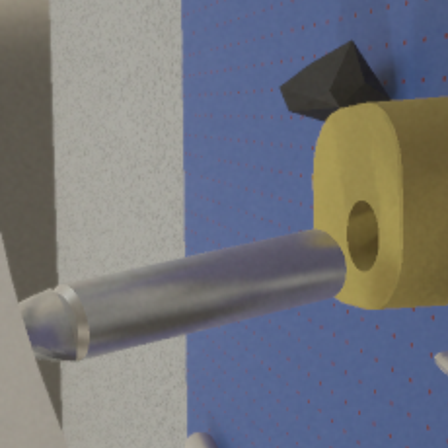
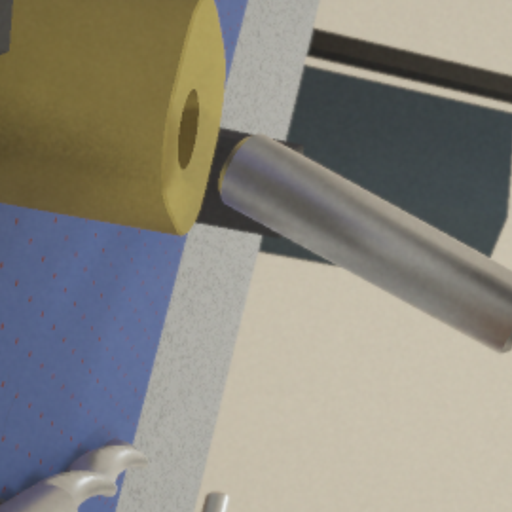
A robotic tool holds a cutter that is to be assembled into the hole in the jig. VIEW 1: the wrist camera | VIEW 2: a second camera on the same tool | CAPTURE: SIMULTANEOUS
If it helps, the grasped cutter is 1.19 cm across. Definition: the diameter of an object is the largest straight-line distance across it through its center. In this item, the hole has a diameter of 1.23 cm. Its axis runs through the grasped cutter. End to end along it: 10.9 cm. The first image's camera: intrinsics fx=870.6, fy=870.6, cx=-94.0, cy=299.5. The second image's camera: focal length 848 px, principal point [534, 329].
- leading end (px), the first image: [324, 263]
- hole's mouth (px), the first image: [362, 236]
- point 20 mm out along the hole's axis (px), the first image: [243, 244]
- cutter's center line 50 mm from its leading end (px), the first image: [56, 325]
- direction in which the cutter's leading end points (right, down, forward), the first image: [0.94, -0.20, 0.28]
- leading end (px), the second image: [237, 165]
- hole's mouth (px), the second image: [188, 129]
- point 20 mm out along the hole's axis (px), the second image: [321, 157]
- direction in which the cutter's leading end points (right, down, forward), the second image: [-0.88, -0.48, -0.01]
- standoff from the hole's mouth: 9 mm
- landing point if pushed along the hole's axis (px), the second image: [176, 153]
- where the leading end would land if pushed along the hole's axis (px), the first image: [377, 259]
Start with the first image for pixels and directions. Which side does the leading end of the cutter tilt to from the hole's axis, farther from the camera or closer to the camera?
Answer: farther
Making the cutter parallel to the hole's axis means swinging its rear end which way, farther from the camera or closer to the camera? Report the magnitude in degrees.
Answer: farther, 20.6°
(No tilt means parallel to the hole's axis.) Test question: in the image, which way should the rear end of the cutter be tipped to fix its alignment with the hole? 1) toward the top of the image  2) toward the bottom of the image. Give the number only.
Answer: 1
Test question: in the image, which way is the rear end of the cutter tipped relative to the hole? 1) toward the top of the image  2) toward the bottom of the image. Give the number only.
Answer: 2
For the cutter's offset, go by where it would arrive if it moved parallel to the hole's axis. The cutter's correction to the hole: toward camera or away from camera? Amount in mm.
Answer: Away from camera, 5 mm.
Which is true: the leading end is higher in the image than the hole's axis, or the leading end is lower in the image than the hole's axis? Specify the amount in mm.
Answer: lower, 4 mm
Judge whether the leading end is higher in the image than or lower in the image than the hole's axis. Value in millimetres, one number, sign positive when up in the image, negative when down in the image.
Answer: -4
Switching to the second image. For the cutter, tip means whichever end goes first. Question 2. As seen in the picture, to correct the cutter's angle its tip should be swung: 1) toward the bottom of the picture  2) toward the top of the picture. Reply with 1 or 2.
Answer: 1
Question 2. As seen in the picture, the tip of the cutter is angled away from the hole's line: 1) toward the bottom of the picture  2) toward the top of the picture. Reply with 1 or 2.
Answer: 2
